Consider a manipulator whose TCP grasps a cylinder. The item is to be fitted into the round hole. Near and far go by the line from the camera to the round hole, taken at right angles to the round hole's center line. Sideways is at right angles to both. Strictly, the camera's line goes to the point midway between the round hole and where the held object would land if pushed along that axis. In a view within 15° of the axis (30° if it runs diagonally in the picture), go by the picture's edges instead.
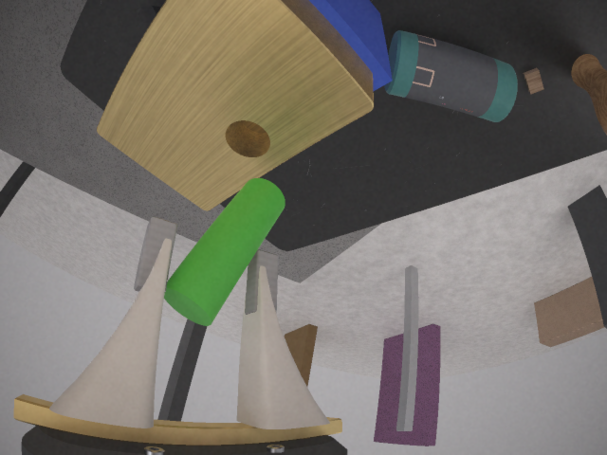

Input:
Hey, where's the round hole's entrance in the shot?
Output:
(247, 139)
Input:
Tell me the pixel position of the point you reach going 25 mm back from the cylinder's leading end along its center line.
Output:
(233, 238)
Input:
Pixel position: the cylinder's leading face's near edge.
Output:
(271, 182)
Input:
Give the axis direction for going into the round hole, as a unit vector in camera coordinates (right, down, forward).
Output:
[0.17, -0.80, 0.57]
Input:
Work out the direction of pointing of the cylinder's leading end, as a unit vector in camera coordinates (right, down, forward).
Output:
[0.36, -0.66, 0.66]
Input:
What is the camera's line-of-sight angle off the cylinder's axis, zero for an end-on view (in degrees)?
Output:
47
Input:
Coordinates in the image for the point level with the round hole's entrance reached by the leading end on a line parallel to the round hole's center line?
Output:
(272, 171)
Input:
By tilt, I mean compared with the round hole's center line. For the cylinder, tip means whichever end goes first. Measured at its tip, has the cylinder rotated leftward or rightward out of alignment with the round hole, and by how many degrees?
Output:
Rightward, 14°
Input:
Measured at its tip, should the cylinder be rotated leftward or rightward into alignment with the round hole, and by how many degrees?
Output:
Leftward, 14°
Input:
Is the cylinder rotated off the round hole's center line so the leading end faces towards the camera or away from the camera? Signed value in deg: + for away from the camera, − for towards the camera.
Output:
+4
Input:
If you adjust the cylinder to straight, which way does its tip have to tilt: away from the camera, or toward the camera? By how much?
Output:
Toward the camera, 4 degrees
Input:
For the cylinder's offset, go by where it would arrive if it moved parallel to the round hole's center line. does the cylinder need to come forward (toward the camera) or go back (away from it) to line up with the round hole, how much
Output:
forward, 11.8 mm
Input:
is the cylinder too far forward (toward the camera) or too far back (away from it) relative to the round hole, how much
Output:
too far back, 11.8 mm
